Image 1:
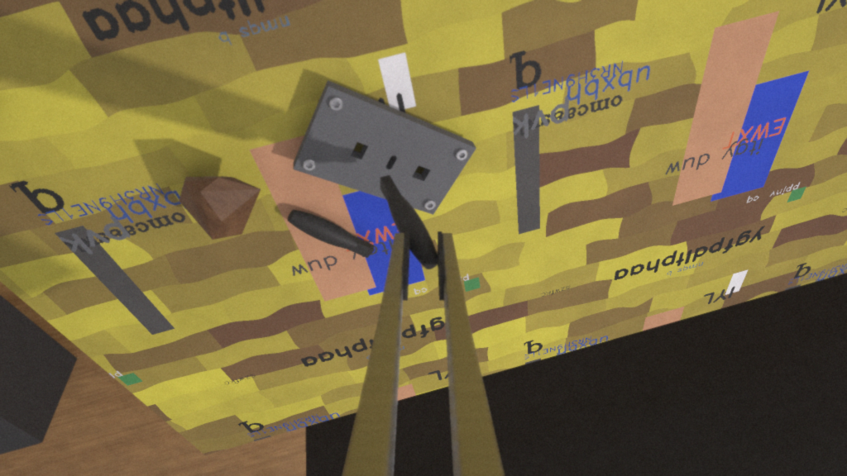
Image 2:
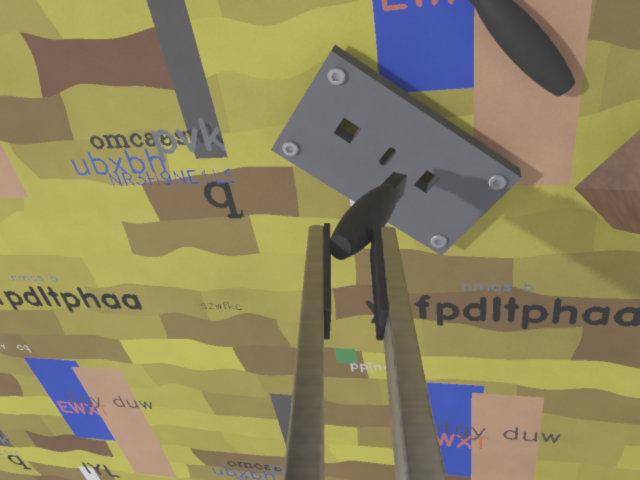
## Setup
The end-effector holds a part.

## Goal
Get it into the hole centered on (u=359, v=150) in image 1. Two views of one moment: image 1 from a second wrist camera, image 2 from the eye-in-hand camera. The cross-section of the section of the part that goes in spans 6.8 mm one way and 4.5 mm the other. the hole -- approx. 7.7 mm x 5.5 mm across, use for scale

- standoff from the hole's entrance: 15.6 mm
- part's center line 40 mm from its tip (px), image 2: (353, 232)
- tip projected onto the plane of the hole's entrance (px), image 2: (403, 159)
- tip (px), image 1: (384, 181)

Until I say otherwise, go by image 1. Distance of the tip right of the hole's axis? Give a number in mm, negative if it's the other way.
8.0
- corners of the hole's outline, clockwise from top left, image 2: (426, 169), (439, 178), (426, 193), (413, 185)
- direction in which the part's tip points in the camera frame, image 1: [-0.42, -0.71, 0.57]

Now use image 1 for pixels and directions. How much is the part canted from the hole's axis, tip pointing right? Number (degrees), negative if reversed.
-12
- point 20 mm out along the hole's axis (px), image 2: (423, 214)

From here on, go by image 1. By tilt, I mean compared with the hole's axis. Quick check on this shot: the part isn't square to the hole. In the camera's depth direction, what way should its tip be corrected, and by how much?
Away from the camera, 11°

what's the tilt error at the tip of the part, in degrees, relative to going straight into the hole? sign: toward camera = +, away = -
+11°
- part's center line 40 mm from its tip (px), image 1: (421, 246)

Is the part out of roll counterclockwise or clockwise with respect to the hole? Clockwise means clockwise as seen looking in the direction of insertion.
counterclockwise

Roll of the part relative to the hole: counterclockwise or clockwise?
counterclockwise
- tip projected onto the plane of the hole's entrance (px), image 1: (379, 163)
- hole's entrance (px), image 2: (426, 181)

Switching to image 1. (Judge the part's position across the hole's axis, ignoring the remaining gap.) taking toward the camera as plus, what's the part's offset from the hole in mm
-8.7 mm

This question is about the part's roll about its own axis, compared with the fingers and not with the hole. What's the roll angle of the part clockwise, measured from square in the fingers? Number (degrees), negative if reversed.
4
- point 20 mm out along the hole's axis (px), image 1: (364, 174)
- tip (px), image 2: (399, 182)

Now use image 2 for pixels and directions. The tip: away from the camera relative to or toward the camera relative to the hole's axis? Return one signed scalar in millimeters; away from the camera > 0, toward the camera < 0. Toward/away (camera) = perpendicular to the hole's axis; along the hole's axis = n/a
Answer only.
-7.7

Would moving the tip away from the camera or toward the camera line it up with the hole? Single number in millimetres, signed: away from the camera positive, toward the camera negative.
7.7

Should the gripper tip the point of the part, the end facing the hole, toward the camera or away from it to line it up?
Toward the camera

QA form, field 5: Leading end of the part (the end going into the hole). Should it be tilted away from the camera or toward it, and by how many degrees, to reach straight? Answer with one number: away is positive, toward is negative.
-10°
